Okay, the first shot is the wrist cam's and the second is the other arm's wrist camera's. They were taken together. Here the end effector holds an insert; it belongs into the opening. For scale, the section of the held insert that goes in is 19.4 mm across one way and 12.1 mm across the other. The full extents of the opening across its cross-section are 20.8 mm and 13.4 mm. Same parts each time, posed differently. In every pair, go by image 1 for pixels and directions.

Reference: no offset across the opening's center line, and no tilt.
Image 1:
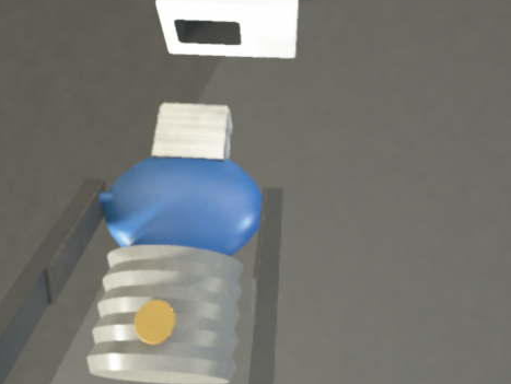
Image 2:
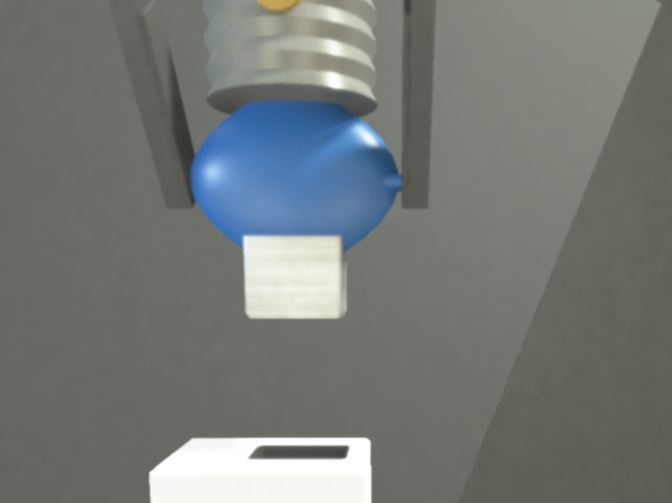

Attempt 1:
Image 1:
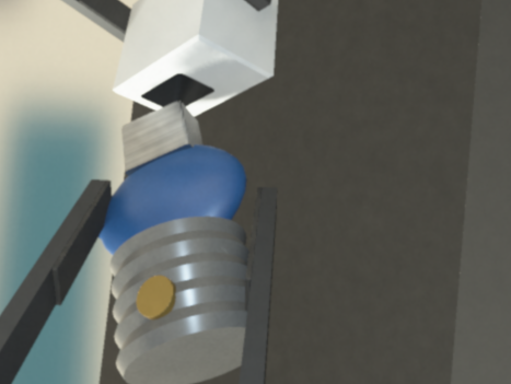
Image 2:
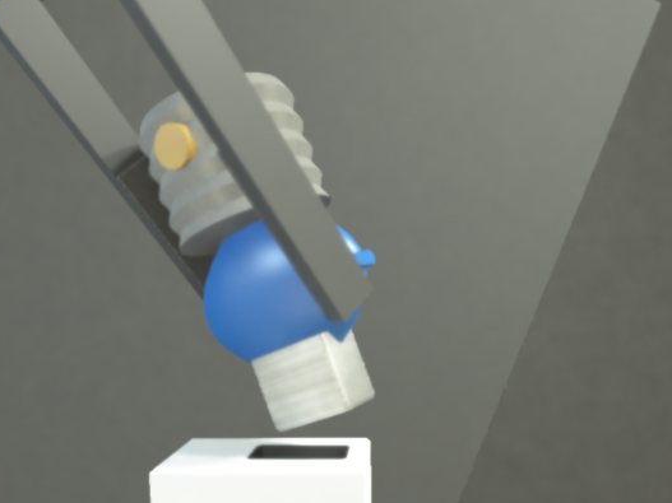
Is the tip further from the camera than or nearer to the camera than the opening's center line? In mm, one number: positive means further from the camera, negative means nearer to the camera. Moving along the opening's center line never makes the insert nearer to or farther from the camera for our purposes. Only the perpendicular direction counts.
4.7

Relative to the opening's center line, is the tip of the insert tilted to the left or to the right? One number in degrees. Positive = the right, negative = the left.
-14

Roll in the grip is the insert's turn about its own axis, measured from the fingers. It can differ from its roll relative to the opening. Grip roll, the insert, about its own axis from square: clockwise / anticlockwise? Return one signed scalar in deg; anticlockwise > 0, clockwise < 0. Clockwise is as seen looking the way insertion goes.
21

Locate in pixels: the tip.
x=160, y=123

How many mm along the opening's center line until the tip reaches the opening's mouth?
8.1 mm

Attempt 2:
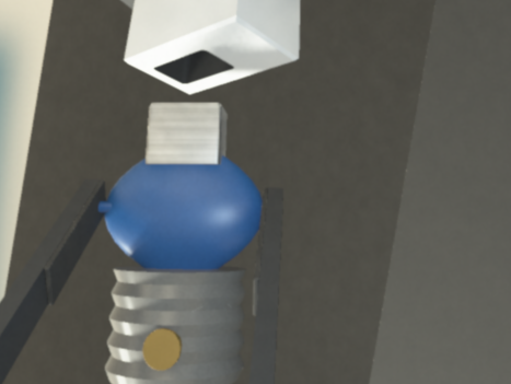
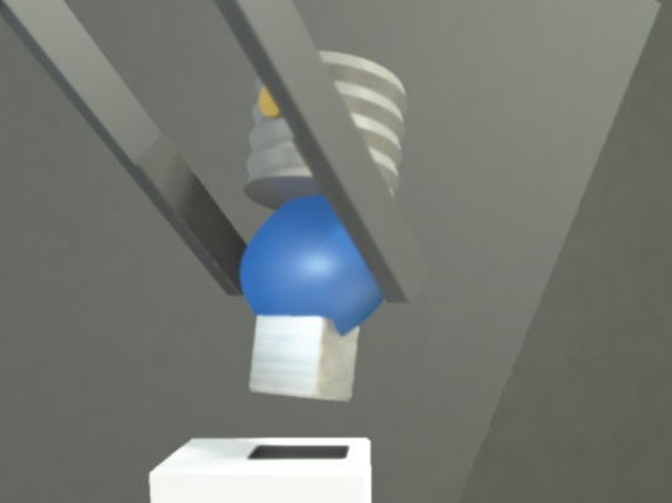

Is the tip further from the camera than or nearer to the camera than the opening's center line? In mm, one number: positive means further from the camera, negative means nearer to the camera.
0.1

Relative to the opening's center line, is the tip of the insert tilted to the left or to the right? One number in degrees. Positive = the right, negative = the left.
-3

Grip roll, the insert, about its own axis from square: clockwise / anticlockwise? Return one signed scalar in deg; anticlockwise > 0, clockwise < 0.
2

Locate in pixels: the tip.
x=189, y=107

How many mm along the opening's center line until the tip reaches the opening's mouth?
12.0 mm

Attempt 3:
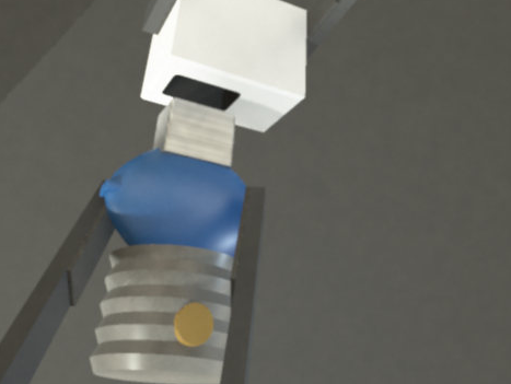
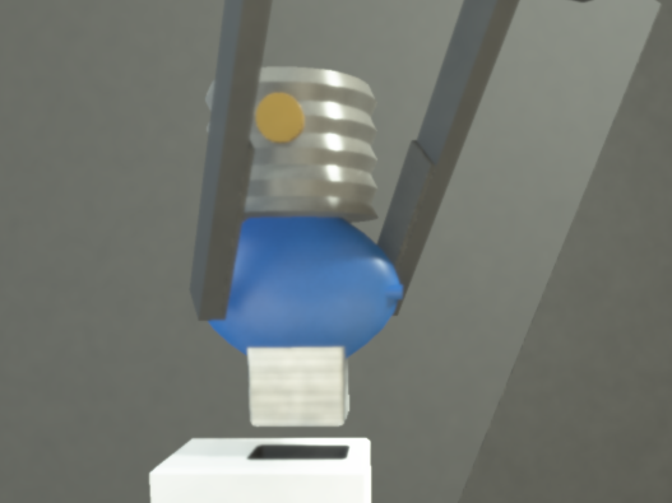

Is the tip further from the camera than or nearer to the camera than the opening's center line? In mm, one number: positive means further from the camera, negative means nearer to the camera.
-0.1

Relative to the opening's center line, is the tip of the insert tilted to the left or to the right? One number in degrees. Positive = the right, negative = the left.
0

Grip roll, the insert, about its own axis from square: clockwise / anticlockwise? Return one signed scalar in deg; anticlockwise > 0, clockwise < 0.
-28

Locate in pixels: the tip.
x=197, y=114

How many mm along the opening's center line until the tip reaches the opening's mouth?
6.9 mm
